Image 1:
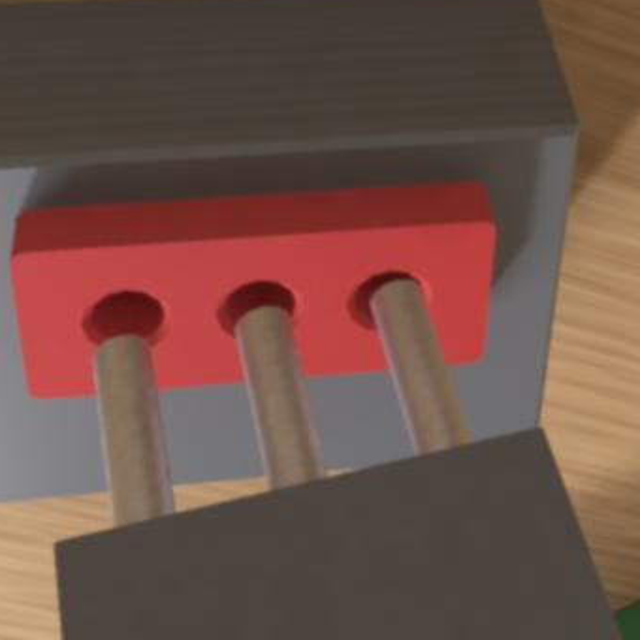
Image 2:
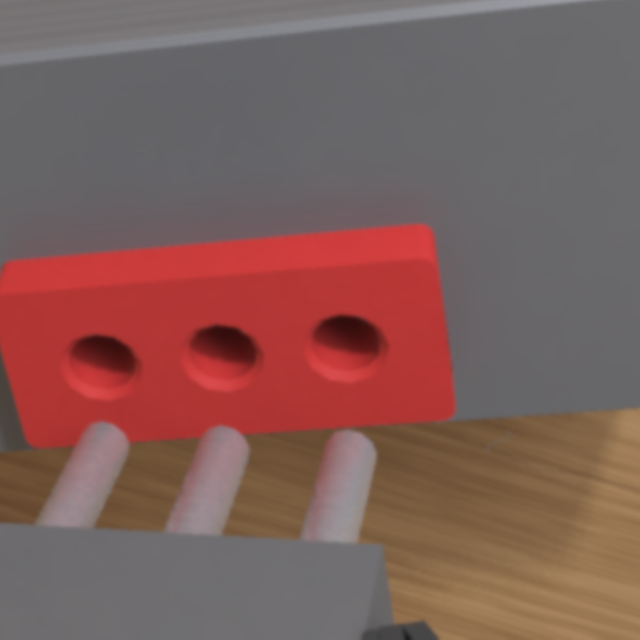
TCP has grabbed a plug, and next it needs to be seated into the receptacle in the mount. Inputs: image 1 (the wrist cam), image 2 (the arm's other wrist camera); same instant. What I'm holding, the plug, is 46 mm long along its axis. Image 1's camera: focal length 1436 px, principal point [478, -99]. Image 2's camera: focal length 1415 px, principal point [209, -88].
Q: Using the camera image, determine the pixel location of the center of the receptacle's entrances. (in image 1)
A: [260, 311]

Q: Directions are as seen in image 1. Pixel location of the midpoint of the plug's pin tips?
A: [262, 324]

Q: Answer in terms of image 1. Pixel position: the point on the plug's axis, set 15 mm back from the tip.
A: [298, 480]

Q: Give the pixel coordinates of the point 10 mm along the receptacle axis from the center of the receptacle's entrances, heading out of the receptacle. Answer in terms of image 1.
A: [264, 400]

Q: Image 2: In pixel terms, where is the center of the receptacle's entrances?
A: [221, 358]

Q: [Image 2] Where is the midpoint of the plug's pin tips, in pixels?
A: [225, 447]

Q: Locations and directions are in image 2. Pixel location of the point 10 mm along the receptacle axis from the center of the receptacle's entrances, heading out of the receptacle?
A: [212, 433]

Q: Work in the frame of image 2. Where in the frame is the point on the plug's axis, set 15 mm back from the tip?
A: [181, 562]

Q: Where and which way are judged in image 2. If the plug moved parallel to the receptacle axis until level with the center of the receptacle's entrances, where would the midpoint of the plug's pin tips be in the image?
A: [230, 401]

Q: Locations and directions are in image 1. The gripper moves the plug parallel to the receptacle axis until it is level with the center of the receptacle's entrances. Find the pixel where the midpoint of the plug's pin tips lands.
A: [260, 270]

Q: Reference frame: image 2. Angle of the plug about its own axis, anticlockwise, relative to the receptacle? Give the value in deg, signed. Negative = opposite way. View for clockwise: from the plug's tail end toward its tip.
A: 0

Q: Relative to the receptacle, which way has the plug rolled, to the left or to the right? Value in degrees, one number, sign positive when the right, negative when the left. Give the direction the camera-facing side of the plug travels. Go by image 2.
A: 0

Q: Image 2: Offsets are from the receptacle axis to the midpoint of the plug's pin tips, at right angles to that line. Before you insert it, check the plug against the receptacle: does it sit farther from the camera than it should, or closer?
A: Farther

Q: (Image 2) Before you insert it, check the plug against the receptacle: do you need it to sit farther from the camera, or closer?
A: Closer

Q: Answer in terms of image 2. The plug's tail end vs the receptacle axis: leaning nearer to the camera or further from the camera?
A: nearer

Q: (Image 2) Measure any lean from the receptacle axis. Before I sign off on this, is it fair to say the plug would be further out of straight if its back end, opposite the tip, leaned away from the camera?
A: No

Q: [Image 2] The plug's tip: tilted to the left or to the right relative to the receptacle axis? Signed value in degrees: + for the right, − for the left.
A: +10

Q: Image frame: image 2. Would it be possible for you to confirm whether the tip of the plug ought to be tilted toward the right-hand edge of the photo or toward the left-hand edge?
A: It ought to be tilted toward the left-hand edge.
